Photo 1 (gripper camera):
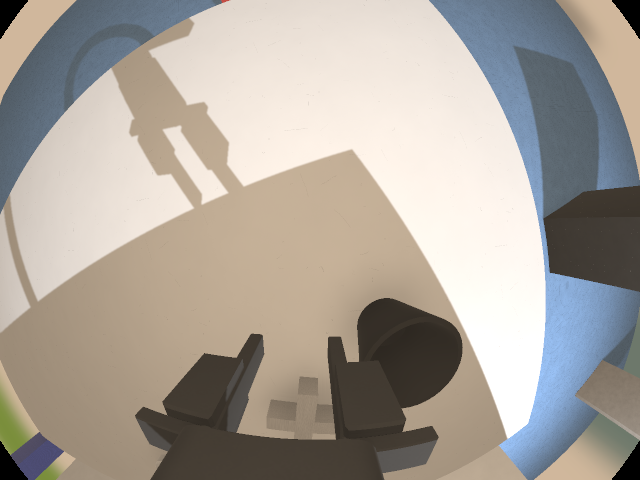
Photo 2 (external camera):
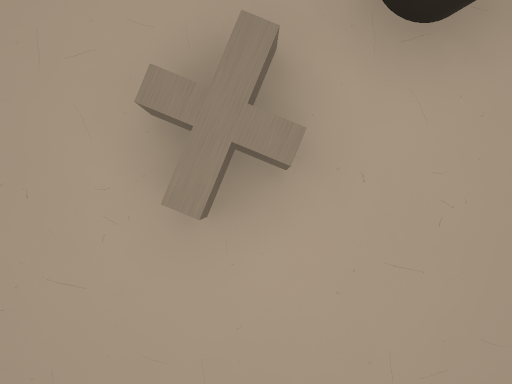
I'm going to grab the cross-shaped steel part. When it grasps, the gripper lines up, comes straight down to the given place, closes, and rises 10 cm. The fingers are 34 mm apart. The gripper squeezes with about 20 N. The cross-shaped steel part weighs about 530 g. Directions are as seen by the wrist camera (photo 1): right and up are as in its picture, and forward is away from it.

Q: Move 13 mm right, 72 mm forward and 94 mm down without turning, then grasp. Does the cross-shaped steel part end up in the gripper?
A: No.

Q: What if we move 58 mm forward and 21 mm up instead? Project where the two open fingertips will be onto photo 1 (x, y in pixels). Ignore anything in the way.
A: (280, 286) and (325, 287)

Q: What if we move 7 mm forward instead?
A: (266, 339) and (327, 341)

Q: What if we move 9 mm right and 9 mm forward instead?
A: (282, 339) and (342, 339)

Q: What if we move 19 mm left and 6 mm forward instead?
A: (234, 337) and (293, 341)

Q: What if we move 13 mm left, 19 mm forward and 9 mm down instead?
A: (251, 342) and (305, 345)

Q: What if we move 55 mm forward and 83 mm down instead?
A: (285, 400) and (324, 401)

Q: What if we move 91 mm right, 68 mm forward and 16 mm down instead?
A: (393, 325) and (428, 321)
